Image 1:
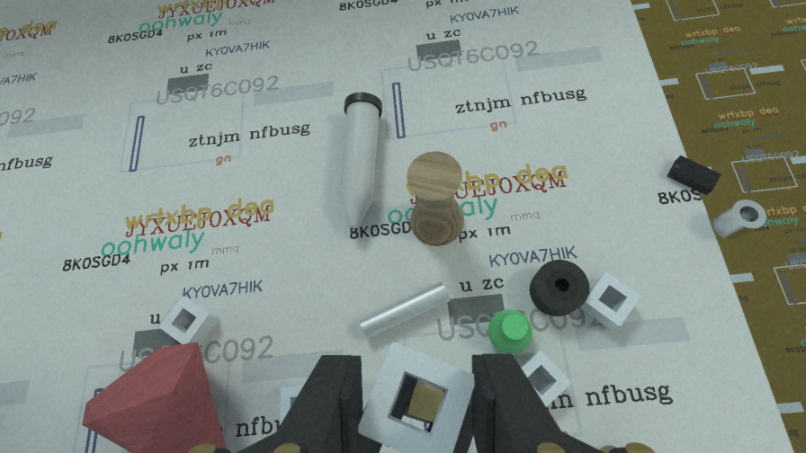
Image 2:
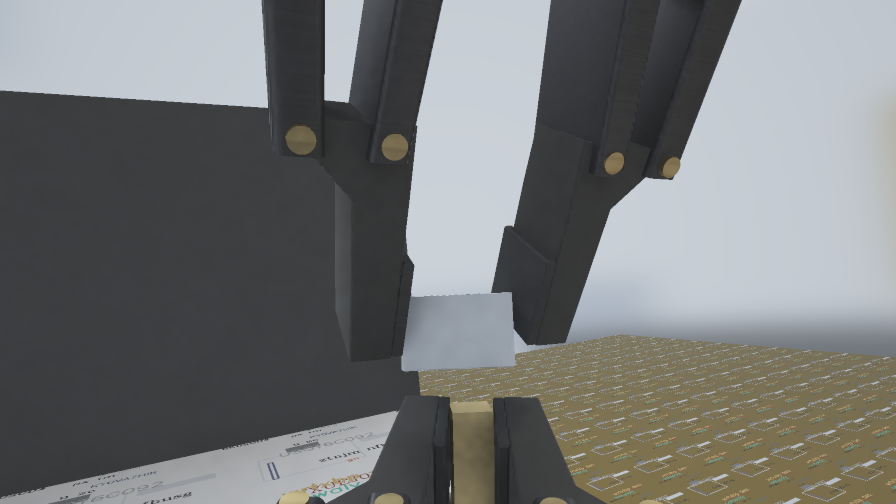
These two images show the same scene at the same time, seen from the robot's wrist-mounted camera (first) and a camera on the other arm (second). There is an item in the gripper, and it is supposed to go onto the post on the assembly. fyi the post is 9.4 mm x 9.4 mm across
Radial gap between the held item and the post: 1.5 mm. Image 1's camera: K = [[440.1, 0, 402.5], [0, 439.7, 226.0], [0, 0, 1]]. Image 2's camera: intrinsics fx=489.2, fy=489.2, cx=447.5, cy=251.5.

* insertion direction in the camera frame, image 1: [0.02, 0.33, 0.94]

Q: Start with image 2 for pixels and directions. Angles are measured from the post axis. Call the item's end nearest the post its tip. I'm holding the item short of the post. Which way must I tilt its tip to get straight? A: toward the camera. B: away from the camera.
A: B
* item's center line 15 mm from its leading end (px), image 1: (417, 403)
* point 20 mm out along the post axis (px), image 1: (427, 406)
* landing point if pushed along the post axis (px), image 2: (459, 407)
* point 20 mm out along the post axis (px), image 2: (468, 322)
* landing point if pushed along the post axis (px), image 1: (417, 400)
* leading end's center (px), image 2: (458, 361)
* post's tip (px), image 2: (470, 406)

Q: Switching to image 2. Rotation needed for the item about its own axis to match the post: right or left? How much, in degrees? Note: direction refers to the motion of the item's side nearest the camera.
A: right, 5.6°
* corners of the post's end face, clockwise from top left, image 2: (448, 402), (486, 401), (493, 411), (452, 413)

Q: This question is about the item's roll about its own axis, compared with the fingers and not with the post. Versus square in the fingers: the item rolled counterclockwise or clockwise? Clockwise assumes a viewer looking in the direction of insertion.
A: clockwise
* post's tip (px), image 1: (425, 403)
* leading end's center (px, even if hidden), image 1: (417, 402)

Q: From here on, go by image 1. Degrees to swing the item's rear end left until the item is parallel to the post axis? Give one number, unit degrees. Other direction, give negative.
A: -0.3
